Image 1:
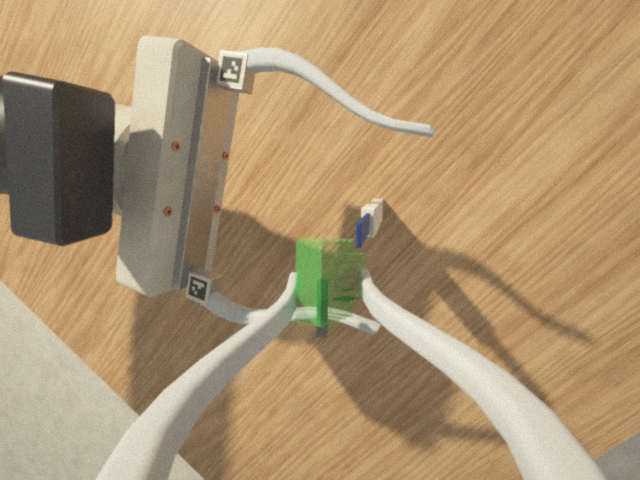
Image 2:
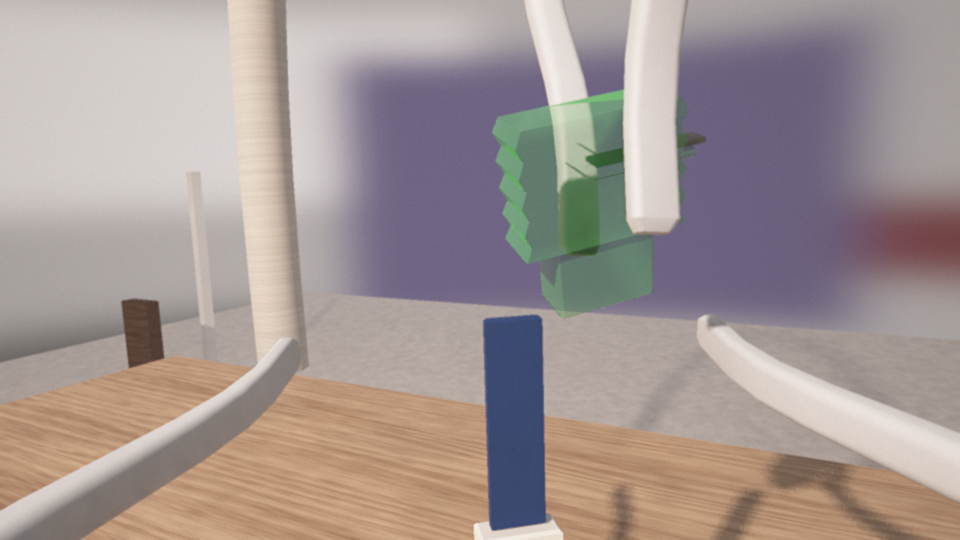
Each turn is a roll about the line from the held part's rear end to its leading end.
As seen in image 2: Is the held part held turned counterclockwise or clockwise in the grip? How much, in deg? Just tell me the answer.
clockwise, 5°
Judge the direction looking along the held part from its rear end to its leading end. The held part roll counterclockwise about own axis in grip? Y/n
no
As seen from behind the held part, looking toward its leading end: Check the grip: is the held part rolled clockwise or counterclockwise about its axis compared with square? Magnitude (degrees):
clockwise, 5°
